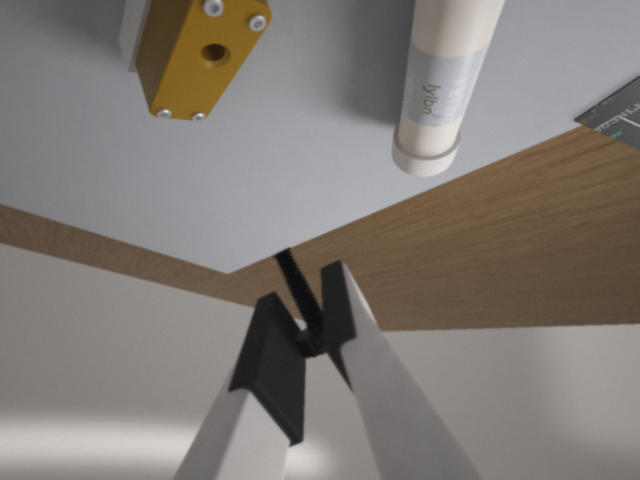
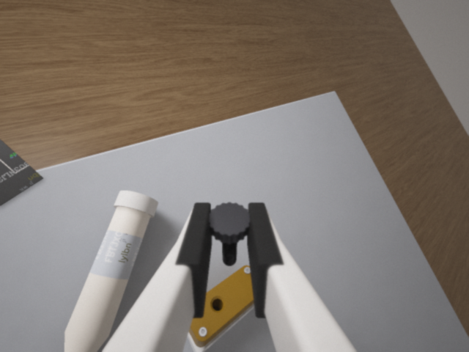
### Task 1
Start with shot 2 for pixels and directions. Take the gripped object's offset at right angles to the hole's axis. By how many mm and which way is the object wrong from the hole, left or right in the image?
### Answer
1.8 mm left
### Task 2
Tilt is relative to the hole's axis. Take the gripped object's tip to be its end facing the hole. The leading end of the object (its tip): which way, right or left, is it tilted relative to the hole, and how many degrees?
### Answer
Right, 9°
